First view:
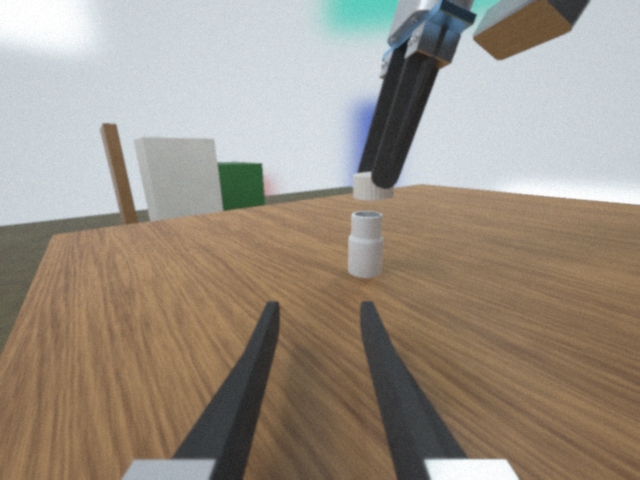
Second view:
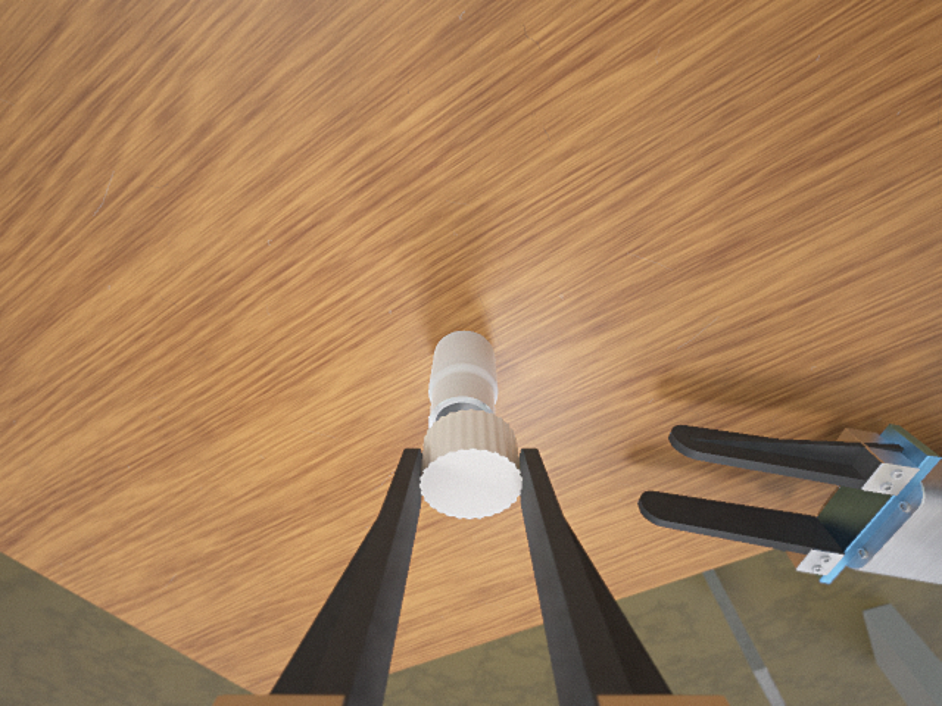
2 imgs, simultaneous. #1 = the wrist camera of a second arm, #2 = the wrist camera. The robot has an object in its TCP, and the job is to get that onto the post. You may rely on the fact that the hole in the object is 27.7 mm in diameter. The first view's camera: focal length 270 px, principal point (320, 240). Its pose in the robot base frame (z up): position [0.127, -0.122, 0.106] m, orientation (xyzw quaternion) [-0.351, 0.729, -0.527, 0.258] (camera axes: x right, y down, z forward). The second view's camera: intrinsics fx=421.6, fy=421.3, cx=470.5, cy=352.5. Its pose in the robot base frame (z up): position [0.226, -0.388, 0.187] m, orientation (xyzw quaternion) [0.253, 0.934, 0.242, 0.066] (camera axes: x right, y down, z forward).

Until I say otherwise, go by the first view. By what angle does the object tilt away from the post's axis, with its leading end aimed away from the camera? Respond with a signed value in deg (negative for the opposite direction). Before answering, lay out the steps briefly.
If it were straight, the object would be seen about 81° from end-on
It's seen about 79° from end-on
Its rear end leans 81 - 79 = 2° nearer to the camera, so its leading end points further from the camera
Answer: 2

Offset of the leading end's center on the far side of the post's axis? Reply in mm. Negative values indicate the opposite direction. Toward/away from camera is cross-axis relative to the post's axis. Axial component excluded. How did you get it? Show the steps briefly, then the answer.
The first view: leading end at (373, 196), post at (367, 214)
The second view: leading end at (470, 445), post at (462, 425)
Let g be the gap along the axis, d the offset away from the first view's camera, and s the offset to the right in the first view
s ≈ 4.5 mm
In the first view it looks 15.2 mm out along the axis: 0.98 g + 0.22 d = 15.2
In the second view it looks 3.0 mm across the axis (right is positive): -0.96 d + 0.29 s = 3.0
Solving: g = 15.9 mm, d = -1.8 mm
Answer: -1.8

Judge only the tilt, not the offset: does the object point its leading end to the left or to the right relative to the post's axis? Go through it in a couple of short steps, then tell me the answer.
Leading end at (373, 196)
10 mm back along its center line: (373, 184)
If it were straight, that would be at (374, 184)
The difference has a component of 0.6 px to the left
At about 1.22 px/mm, that's 0.6 / 1.22 = 0.5 mm
Its rear end leans asin(0.5 / 10) = 3° that way, so its leading end points to the right
Answer: Right

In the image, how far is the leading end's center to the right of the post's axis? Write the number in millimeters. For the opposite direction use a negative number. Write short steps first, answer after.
Leading end at (373, 196), post at (367, 214)
Gap along the axis ≈ 16.0 mm
Pushed straight on, it lands at (372, 214)
Its miss has a component of 5.2 px to the right
Scale that way ≈ 1.17 px/mm
Offset = 5.2 / 1.17 = 4.4 mm
Answer: 4.4
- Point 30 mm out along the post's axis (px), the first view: (368, 179)
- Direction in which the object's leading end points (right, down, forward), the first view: [0.06, 0.94, 0.34]
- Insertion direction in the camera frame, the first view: [0.01, 0.95, 0.31]
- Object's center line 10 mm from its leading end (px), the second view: (470, 466)
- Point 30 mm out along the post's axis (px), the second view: (460, 481)
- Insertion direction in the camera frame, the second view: [0.00, -0.49, 0.87]
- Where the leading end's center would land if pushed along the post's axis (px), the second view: (470, 417)
